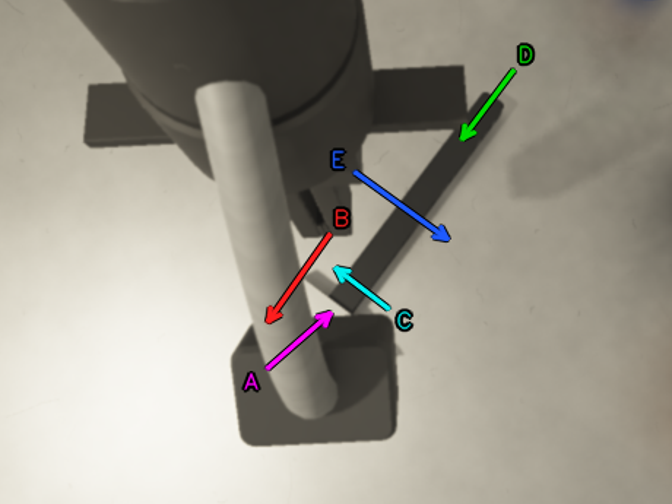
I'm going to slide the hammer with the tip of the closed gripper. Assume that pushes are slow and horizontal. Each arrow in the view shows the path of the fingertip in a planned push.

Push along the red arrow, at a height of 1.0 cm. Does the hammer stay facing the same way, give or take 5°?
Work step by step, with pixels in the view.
The push goes from (329, 234) to (268, 320).
In the view, it goes mostly down.
The center of mass is at (339, 300).
The push's line passes left of the center of mass.
Pushing down, left of the center of mass, turns it counterclockwise.
Answer: No.
